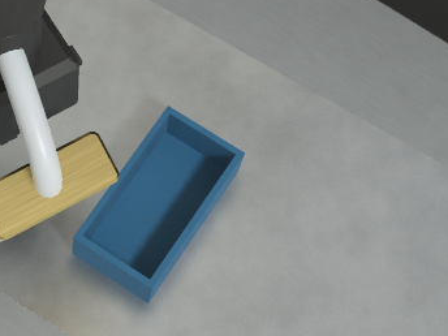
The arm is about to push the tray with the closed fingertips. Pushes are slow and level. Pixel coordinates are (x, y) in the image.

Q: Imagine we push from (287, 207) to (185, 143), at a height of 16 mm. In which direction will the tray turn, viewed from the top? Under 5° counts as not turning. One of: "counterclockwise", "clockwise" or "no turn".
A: counterclockwise
